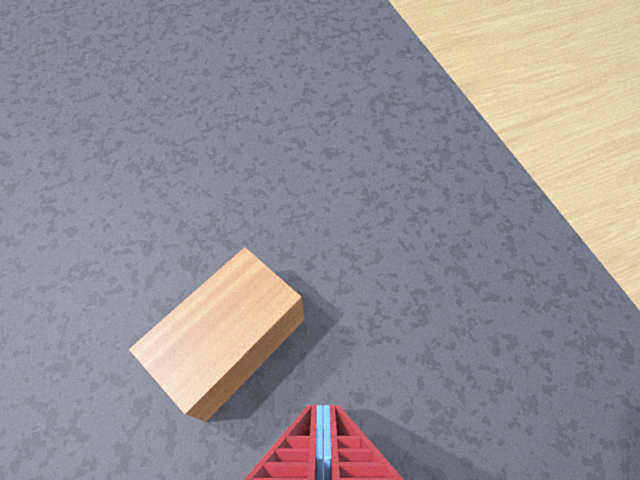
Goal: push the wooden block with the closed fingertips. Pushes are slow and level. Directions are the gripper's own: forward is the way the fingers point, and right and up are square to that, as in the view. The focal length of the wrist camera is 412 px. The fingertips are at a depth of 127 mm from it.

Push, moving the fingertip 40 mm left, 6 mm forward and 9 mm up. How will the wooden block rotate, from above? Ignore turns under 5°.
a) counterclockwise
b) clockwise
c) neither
b

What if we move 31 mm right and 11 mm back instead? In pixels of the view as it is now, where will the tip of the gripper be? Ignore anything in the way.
(434, 450)

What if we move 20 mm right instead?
(389, 431)

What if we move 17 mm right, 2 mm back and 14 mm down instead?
(378, 479)

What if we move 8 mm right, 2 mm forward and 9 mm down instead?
(347, 455)
